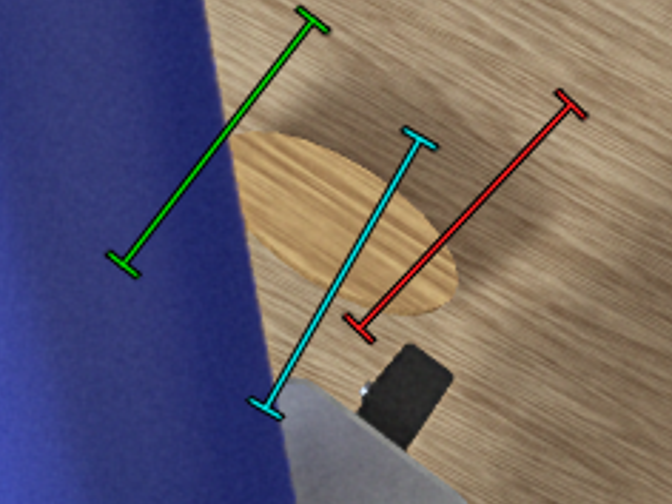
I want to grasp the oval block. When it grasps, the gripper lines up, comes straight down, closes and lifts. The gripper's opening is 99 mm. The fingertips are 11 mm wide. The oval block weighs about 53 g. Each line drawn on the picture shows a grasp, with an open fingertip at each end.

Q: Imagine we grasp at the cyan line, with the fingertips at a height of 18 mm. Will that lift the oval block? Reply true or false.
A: true
